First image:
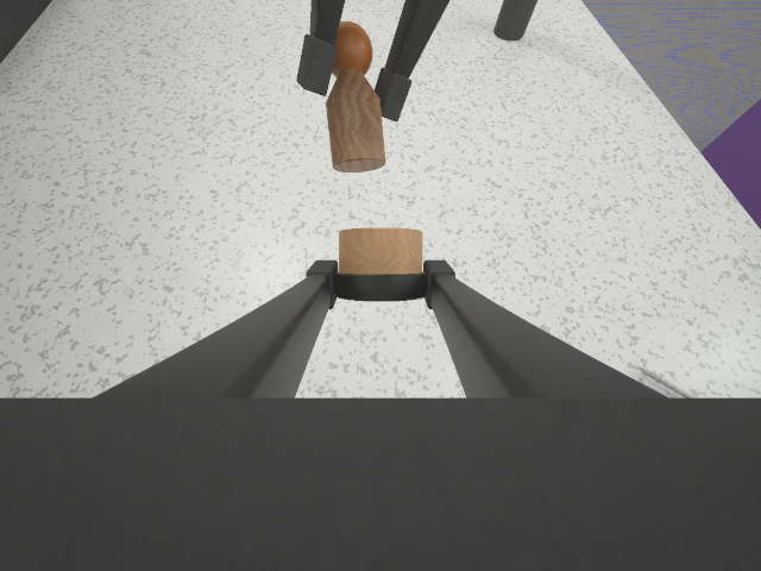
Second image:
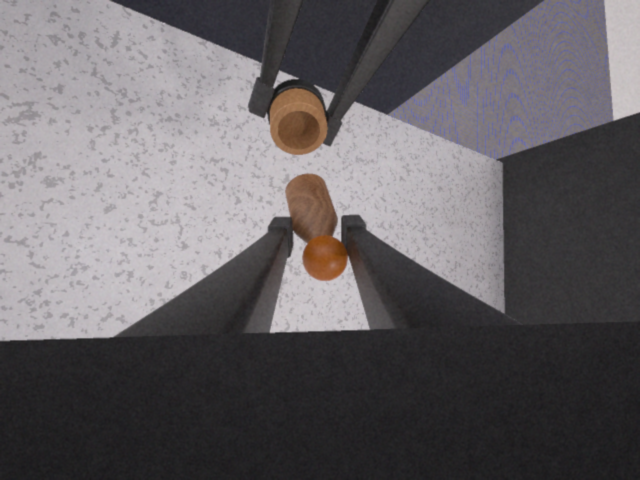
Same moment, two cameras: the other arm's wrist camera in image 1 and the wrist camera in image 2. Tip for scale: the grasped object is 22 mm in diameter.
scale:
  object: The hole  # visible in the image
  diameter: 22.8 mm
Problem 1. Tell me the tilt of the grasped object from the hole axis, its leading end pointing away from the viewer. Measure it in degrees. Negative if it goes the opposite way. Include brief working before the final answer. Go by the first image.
Leading end at (359, 166)
50 mm back along its center line: (346, 36)
If it were straight, that would be at (359, 39)
The difference has a component of 4.1 px toward the viewer
At about 1.75 px/mm, that's 4.1 / 1.75 = 2.3 mm
Its rear end leans asin(2.3 / 50) = 3° that way, so its leading end points away from the viewer
Answer: 3
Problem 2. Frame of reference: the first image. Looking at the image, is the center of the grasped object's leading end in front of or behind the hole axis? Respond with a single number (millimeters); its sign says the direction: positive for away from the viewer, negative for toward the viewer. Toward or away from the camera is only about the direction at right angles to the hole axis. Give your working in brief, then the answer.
The first image: leading end at (359, 166), hole at (380, 231)
The second image: leading end at (305, 189), hole at (299, 131)
Let g be the gap along the axis, d the offset away from the first image's camera, and s the offset to the right in the first image
s ≈ -8.2 mm
In the first image it looks 26.4 mm out along the axis: 1.0 g - 0.08 d = 26.4
In the second image it looks 28.7 mm out along the axis: 0.52 g + 0.74 d - 0.42 s = 28.7
Solving: g = 27.6 mm, d = 14.7 mm
Answer: 14.7
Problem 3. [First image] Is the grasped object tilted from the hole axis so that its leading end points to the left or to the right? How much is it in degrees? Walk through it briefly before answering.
Leading end at (359, 166)
50 mm back along its center line: (346, 36)
If it were straight, that would be at (359, 39)
The difference has a component of 12.4 px to the left
At about 2.52 px/mm, that's 12.4 / 2.52 = 4.9 mm
Its rear end leans asin(4.9 / 50) = 6° that way, so its leading end points to the right
Answer: Right, 6°
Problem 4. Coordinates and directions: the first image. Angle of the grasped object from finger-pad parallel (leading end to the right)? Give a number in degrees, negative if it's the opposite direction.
11
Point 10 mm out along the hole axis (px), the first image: (380, 204)
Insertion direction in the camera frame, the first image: [0.00, 1.00, 0.06]
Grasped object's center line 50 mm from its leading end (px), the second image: (328, 270)
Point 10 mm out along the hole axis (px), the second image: (300, 142)
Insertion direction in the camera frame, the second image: [-0.11, -0.79, 0.61]
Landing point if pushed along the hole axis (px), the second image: (301, 157)
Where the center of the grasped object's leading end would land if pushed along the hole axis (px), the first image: (359, 234)
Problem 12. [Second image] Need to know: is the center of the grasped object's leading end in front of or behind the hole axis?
Behind
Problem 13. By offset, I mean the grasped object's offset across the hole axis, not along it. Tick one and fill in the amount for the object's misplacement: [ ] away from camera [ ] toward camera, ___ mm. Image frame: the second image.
Away from camera, 16.8 mm
